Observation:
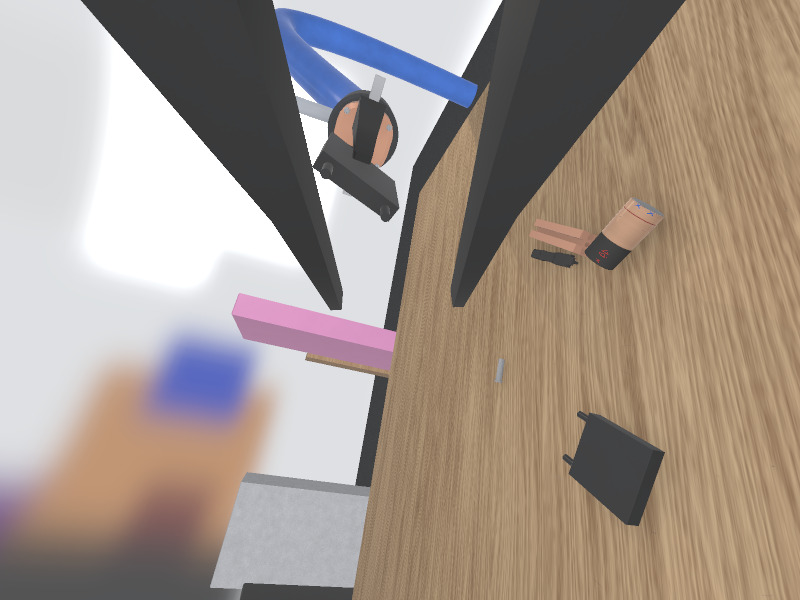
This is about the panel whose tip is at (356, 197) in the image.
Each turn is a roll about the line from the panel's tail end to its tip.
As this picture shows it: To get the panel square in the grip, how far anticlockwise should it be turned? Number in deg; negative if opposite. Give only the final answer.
+18.0
